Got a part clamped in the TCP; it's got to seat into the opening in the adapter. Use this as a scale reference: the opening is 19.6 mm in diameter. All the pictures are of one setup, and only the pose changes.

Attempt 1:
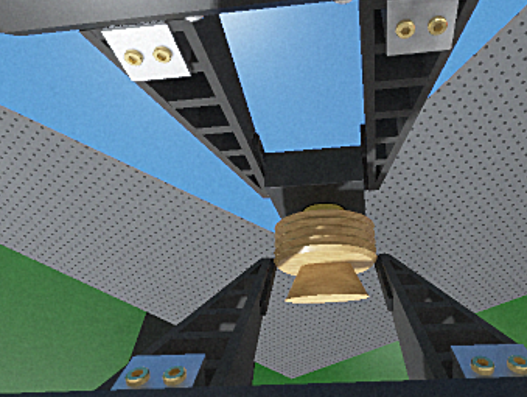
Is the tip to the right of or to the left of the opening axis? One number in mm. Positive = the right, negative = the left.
0
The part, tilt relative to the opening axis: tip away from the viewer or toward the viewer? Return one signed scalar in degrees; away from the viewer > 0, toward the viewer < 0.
0
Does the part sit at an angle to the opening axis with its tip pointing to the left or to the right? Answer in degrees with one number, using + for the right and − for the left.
0

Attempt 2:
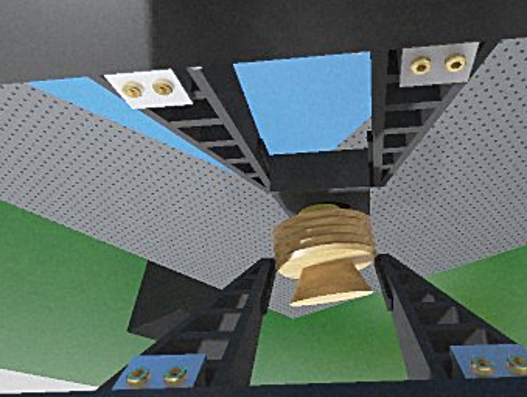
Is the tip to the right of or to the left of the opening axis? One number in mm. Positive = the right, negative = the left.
-4
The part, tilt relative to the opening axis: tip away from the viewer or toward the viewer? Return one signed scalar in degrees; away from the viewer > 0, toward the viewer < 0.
9
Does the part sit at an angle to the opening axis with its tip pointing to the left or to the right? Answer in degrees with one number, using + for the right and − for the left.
-6

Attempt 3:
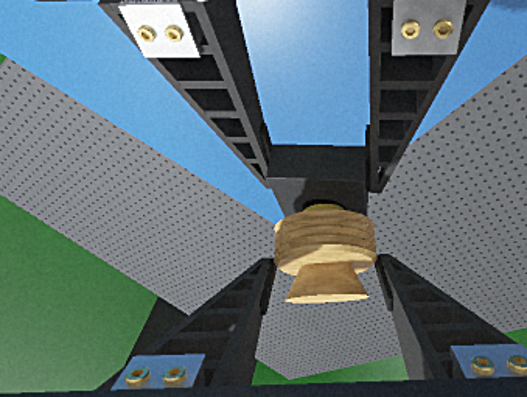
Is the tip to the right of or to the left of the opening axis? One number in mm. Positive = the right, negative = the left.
0
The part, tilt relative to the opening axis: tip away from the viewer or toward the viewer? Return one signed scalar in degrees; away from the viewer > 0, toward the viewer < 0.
-1
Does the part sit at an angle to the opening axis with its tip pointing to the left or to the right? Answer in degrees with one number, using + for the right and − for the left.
-7

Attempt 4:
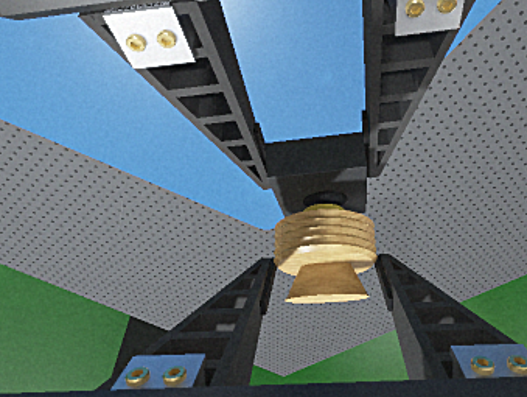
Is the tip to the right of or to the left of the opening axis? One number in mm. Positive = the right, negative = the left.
-1
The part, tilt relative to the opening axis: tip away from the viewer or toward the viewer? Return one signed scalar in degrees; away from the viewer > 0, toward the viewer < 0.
1
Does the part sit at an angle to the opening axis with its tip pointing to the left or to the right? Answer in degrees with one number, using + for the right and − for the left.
3

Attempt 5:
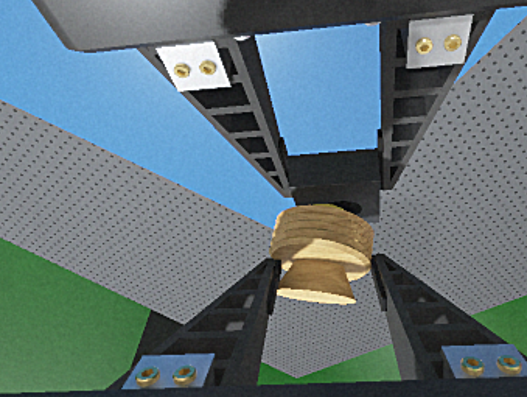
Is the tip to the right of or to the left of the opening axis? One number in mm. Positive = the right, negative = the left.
-6
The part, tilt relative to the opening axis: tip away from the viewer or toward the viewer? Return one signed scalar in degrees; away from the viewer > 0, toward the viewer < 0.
5
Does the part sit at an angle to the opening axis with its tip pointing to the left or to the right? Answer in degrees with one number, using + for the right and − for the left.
10

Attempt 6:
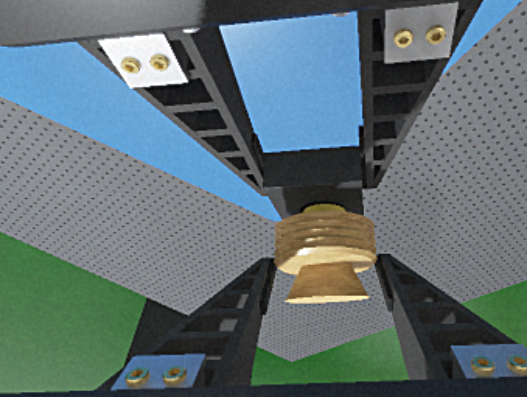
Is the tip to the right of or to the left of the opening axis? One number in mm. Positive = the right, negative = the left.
1
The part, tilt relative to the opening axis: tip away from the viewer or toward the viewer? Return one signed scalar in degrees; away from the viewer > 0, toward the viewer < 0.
0
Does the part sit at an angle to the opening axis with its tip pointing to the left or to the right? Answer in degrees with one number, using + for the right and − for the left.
0

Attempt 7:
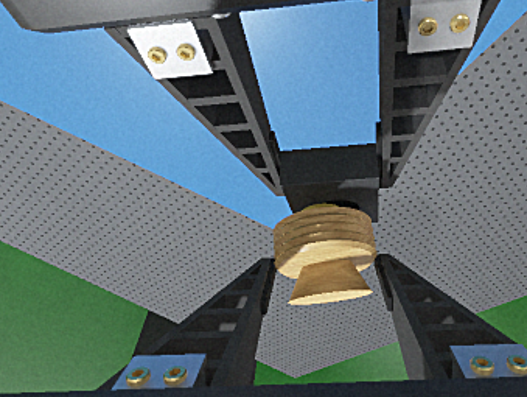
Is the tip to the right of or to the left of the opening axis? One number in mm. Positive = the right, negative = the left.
-7
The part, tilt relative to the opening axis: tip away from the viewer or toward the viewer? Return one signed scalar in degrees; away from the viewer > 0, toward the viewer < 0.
3
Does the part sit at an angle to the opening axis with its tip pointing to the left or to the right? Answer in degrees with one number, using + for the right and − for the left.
-4

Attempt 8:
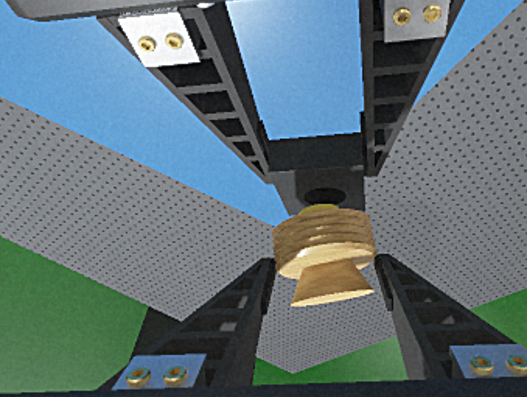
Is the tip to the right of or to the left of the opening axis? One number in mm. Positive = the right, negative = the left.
-3
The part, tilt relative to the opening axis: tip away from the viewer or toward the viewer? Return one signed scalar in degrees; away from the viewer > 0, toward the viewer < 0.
0
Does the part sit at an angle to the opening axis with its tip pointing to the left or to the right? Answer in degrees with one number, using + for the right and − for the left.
-7
